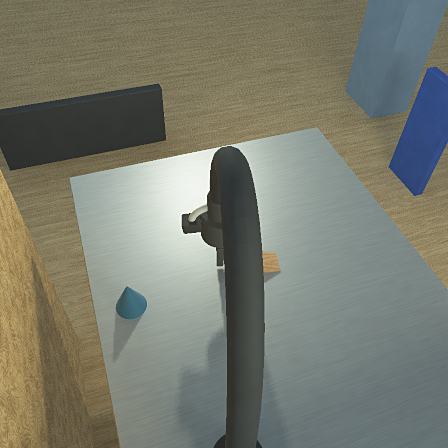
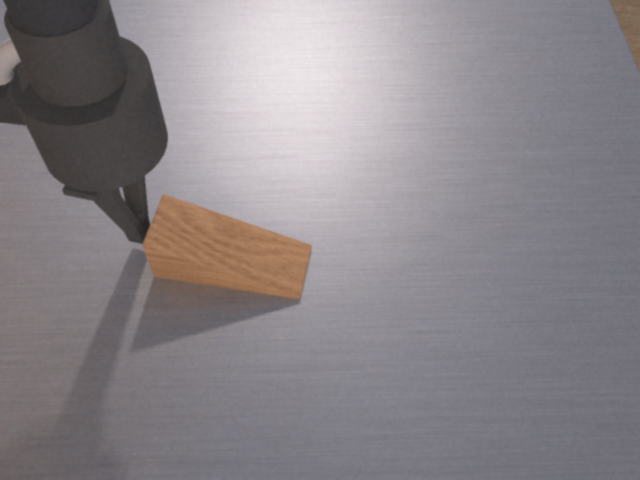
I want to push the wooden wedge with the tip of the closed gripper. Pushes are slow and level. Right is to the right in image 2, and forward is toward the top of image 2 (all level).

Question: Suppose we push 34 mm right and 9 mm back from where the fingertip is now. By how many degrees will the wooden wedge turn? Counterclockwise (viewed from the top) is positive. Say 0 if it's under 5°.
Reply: 0
